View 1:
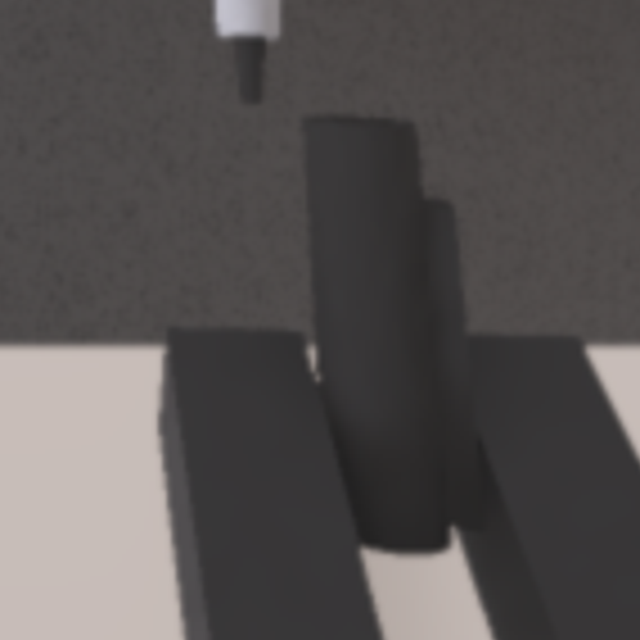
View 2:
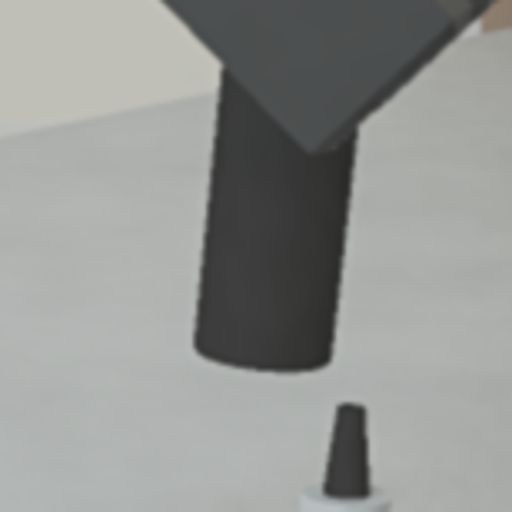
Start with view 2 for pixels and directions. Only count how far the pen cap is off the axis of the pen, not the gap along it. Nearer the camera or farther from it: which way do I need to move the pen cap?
Nearer the camera.
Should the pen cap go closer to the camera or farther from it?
Closer
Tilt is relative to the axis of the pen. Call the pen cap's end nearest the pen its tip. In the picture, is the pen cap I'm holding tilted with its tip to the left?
Yes
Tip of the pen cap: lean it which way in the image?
Right
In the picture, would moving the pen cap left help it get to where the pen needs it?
No
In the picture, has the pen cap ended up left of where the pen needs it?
Yes
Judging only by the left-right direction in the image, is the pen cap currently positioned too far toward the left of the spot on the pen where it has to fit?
Yes
